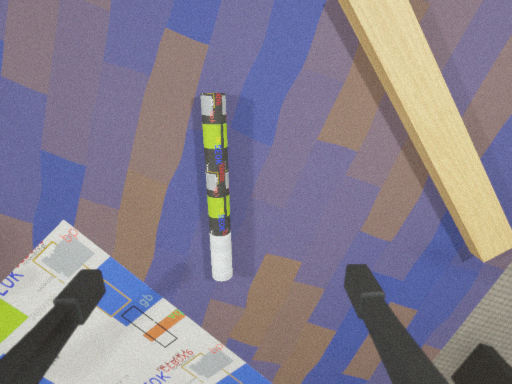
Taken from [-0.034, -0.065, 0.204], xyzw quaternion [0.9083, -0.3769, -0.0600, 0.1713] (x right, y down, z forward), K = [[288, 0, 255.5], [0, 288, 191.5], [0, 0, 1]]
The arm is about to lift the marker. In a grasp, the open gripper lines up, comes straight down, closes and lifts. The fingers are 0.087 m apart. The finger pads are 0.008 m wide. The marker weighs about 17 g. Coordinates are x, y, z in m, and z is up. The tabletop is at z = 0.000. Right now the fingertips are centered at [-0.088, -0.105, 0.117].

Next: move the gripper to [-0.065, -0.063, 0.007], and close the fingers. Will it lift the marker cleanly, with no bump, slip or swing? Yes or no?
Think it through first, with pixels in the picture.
Open fingertips: [148, 116] and [280, 115]
Their height above the table: 0.007 m
Way in: clear.
The fingers overlap it by 0.009 m from their tips.
Width at the pads: 0.015 m
Once gripped, the pads press on it head-on.
Weight: about 17 g
Center of mass: [218, 195], 0.056 m horizontally from the middle of where it's gripped
The pads can hold that.
Answer: Yes
